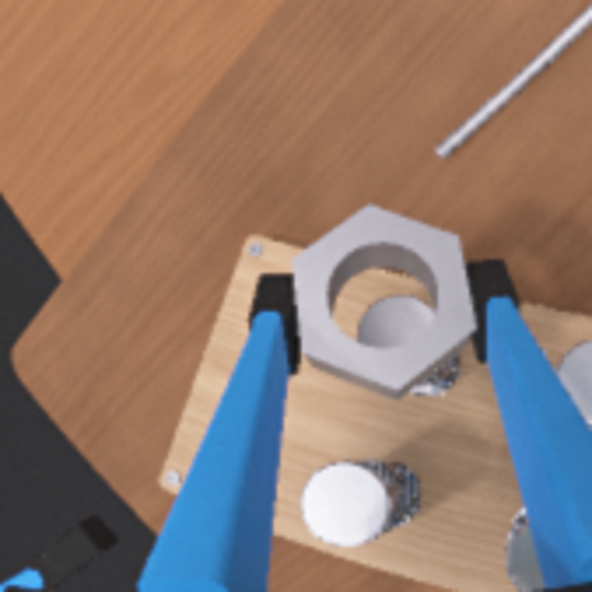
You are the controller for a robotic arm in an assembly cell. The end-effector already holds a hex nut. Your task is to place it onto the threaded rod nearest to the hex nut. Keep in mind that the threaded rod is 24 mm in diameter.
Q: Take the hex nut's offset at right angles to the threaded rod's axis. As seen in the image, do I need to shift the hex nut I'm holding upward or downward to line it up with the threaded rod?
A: downward

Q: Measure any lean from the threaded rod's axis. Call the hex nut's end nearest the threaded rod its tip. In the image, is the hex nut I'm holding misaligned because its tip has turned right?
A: No

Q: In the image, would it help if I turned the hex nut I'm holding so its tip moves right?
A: Yes
